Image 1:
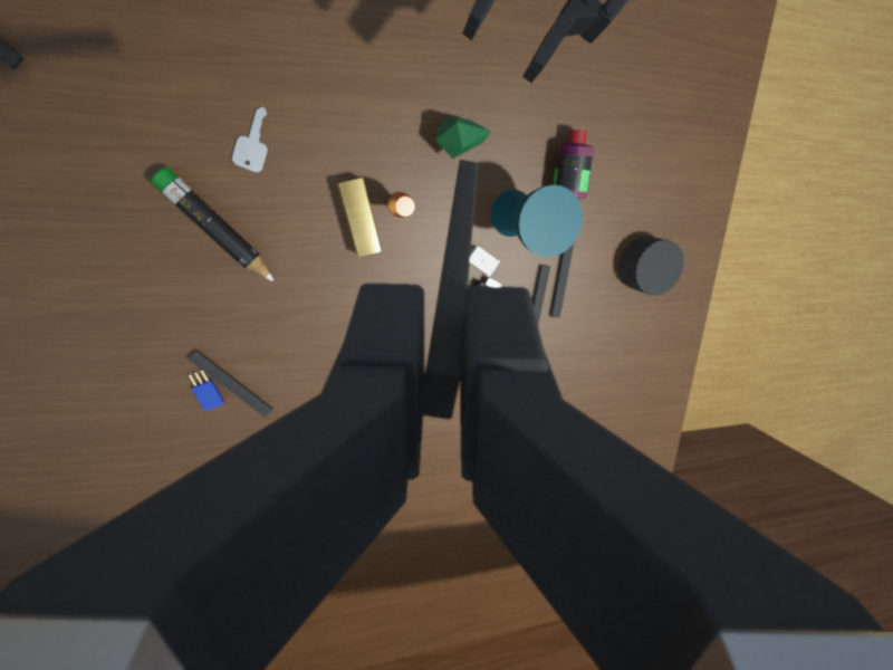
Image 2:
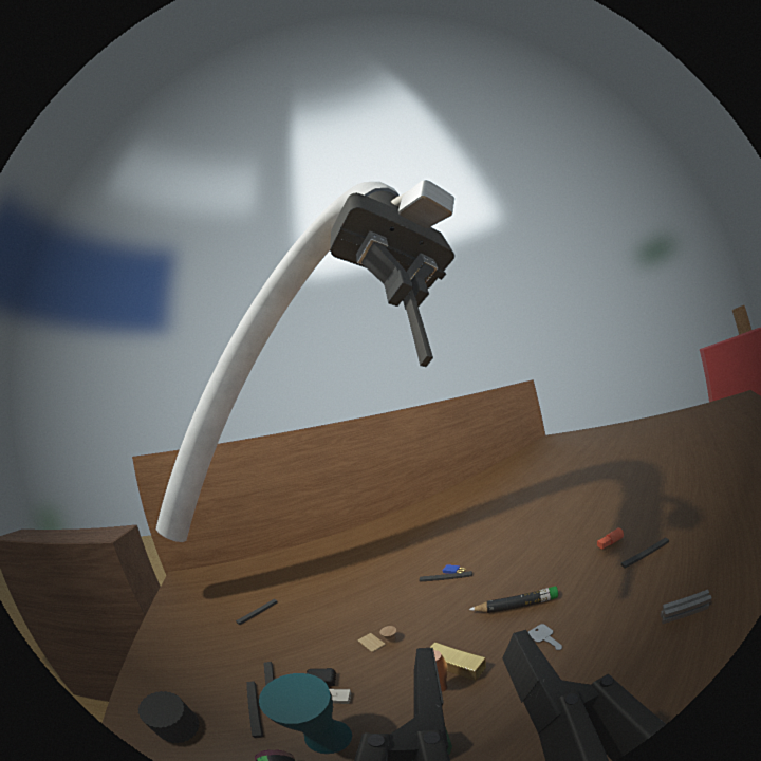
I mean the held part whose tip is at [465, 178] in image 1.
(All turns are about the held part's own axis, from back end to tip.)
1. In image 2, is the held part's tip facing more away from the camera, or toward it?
toward

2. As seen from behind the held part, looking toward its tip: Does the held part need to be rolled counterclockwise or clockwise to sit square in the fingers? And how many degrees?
counterclockwise, 6°

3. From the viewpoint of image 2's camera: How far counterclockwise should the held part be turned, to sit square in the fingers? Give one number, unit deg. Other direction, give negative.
-6
